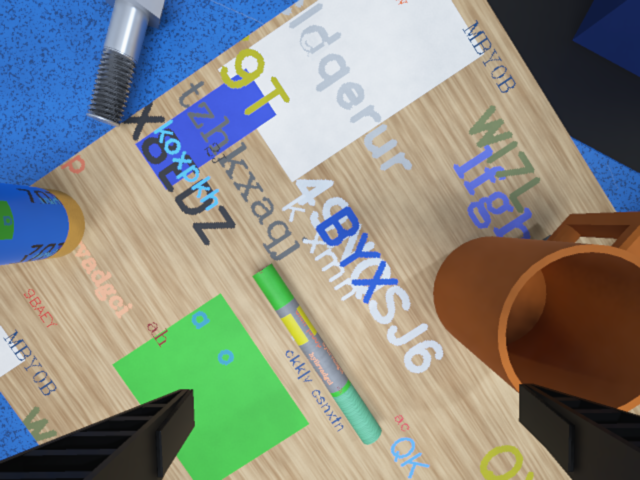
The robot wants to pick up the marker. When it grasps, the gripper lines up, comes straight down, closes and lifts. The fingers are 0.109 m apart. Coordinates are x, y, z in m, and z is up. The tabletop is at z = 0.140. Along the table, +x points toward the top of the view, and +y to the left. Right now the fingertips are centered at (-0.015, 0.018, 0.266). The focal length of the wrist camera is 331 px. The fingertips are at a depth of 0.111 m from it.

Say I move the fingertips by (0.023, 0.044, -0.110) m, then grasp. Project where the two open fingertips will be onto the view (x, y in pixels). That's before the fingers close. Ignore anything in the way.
(192, 281) and (355, 277)

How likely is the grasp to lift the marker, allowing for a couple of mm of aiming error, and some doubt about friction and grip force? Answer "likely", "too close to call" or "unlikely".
unlikely

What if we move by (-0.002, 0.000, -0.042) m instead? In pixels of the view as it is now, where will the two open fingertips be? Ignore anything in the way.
(229, 361) and (464, 357)

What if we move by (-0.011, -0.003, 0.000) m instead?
(205, 438) and (527, 434)
